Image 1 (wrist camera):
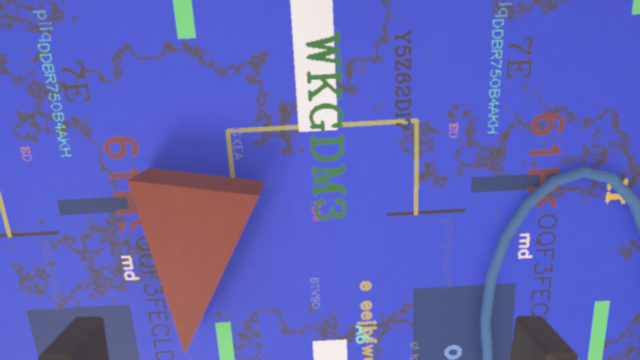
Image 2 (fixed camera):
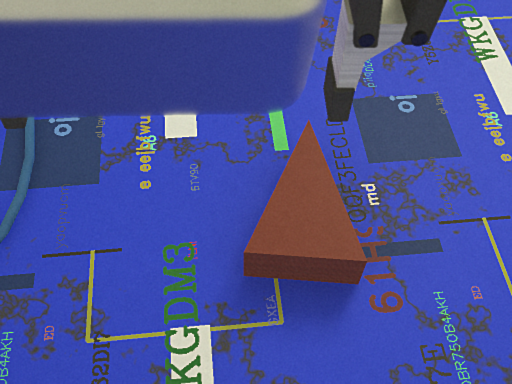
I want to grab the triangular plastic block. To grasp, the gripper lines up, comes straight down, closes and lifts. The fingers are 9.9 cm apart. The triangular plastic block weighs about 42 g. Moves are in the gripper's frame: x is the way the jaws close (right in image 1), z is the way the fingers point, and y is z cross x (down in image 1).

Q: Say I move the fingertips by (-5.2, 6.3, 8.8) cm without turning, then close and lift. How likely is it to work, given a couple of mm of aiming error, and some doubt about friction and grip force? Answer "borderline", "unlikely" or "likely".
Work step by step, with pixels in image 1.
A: Open fingertips: (101, 342) and (306, 341)
Their height above the table: 0.8 cm
Way in: clear.
The fingers overlap it by 1.4 cm from their tips.
Width at the pads: 0.1 cm
Once gripped, the pads press on it about 20° from head-on.
Weight: about 42 g
Center of mass: (197, 237), 5.1 cm horizontally from the middle of where it's gripped
The pads can hold that.
Answer: likely

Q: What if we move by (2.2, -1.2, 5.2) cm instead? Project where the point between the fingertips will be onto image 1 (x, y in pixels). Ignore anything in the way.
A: (372, 224)

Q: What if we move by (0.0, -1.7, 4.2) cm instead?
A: (311, 220)

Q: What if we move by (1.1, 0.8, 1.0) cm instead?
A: (352, 347)

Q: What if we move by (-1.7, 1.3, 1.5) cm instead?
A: (252, 350)

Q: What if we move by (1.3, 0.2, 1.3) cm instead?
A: (356, 321)
